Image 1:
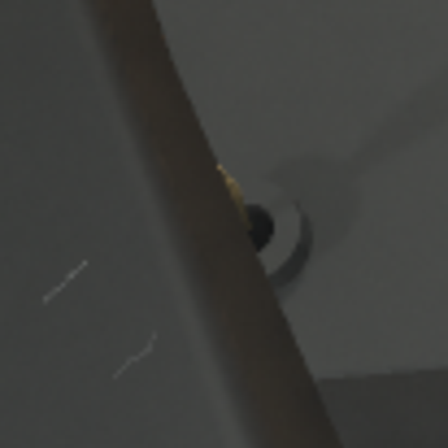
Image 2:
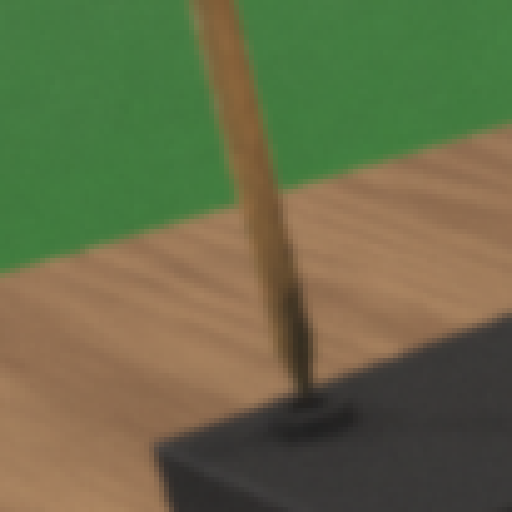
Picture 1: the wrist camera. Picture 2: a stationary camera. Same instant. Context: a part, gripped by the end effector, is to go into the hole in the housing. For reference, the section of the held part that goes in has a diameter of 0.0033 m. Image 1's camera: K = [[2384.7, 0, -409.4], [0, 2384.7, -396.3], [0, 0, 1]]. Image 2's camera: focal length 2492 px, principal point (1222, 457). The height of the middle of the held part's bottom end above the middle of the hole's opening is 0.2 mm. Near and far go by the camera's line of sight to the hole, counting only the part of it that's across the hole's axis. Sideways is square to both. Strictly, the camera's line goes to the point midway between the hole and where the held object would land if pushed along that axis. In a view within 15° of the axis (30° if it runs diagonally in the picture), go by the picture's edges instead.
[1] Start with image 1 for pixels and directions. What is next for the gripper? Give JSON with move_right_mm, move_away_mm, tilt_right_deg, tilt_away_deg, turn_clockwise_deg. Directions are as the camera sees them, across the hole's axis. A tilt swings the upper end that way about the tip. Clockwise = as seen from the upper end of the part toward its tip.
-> {"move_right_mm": 0.0, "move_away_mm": 0.0, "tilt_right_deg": 0, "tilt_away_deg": 1, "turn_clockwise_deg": 0}
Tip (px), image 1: (247, 228)
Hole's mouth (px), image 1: (248, 229)
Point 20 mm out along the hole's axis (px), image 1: (127, 107)
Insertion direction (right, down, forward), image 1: [0.57, 0.56, 0.60]
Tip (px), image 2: (307, 401)
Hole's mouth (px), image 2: (308, 402)
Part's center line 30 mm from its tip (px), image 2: (227, 65)
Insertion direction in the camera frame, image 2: [0.07, 0.91, 0.41]
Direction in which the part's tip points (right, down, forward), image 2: [0.07, 0.91, 0.42]
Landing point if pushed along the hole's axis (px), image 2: (308, 402)
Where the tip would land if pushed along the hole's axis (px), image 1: (248, 229)
